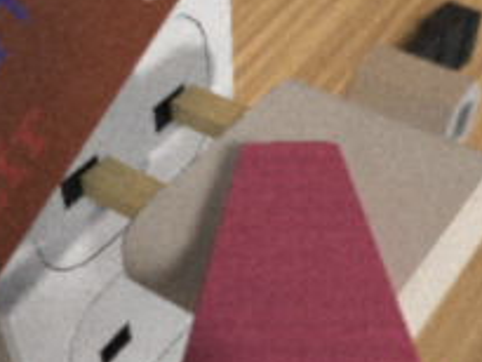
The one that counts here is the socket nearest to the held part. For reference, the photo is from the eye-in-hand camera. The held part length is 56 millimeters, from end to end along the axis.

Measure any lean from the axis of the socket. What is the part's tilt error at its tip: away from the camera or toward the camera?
The tip is off by 2° away from the camera.
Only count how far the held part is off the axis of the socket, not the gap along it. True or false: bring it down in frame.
True
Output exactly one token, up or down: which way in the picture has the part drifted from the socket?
up
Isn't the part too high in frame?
Yes
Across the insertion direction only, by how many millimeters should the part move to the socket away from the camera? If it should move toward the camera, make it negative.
-2 mm
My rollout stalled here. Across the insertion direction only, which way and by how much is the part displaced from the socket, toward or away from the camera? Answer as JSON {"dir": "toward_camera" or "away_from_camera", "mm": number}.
{"dir": "away_from_camera", "mm": 2}
